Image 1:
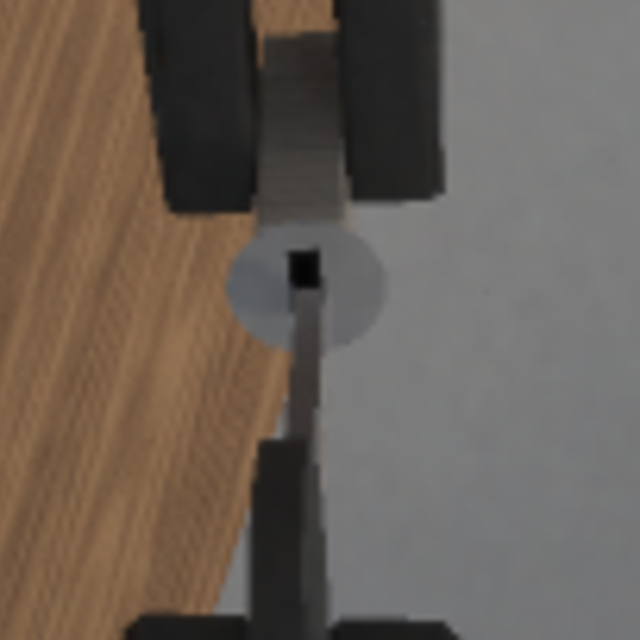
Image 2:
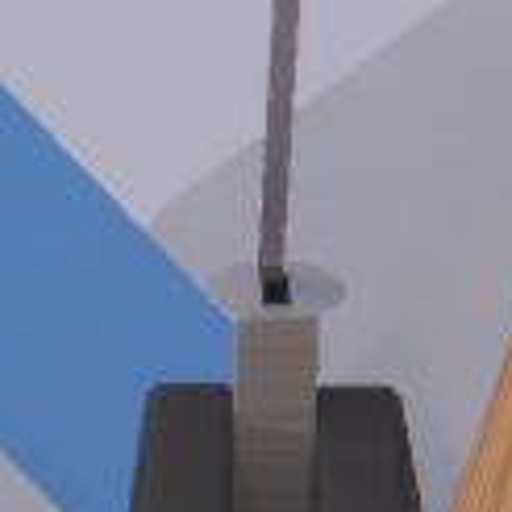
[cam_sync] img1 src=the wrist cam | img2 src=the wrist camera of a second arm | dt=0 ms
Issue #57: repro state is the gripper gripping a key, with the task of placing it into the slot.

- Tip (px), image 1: (315, 309)
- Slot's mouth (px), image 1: (306, 288)
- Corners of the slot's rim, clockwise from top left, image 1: (286, 250), (318, 248), (326, 325), (294, 327)
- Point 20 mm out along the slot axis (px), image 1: (306, 439)
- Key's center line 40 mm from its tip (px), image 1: (294, 610)
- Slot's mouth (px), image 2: (275, 288)
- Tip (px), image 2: (269, 274)
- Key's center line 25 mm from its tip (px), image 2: (283, 31)
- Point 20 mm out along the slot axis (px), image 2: (280, 88)
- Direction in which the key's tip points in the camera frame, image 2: [-0.05, 0.96, 0.28]
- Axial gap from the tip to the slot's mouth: 1 mm
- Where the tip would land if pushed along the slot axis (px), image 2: (269, 281)
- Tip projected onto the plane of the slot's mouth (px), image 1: (315, 304)

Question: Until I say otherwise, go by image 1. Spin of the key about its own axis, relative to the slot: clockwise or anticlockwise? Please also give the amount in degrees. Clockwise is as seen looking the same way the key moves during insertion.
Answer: Clockwise, 1°

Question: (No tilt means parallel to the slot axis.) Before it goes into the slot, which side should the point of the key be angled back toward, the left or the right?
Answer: It should be angled back toward the left.

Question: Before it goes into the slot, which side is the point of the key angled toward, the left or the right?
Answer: It's angled toward the right.

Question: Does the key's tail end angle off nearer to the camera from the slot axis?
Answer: Yes

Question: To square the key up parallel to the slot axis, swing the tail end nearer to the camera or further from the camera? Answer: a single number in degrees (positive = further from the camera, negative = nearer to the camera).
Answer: +5

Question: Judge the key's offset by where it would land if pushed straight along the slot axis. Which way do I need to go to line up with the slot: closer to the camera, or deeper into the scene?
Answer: Closer to the camera.
